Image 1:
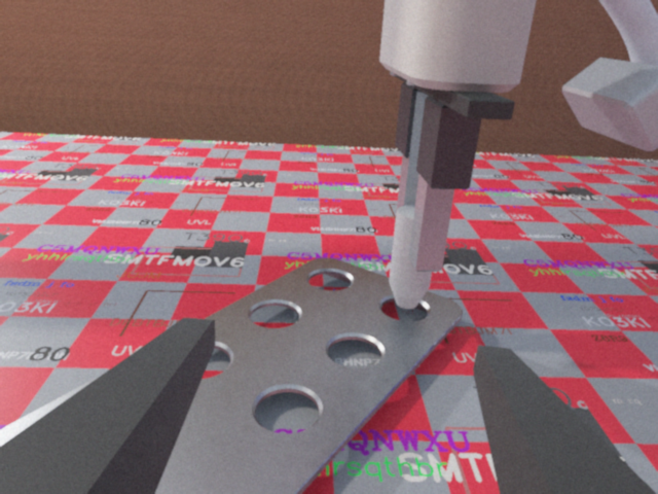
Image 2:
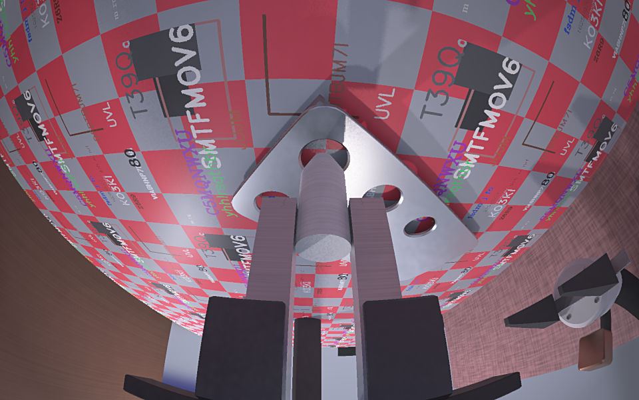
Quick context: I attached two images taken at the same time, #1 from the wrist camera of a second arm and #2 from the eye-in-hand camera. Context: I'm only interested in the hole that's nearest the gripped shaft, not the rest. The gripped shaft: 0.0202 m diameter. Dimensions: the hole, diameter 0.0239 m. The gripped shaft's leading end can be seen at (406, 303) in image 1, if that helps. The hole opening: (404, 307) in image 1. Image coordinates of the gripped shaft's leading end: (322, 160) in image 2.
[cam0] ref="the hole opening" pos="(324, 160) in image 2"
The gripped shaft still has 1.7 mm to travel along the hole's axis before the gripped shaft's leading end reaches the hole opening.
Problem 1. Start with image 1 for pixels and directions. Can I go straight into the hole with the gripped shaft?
Yes. It's lined up and straight, so push it straight in.
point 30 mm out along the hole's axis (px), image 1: (411, 254)
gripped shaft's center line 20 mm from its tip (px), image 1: (411, 268)
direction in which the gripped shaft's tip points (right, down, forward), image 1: [-0.05, 0.91, 0.41]
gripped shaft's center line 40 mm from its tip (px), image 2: (323, 227)
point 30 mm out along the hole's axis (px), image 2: (325, 206)
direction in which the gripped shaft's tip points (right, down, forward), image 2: [0.01, -0.75, 0.66]
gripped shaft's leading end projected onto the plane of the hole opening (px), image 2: (322, 158)
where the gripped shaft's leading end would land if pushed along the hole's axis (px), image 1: (406, 306)
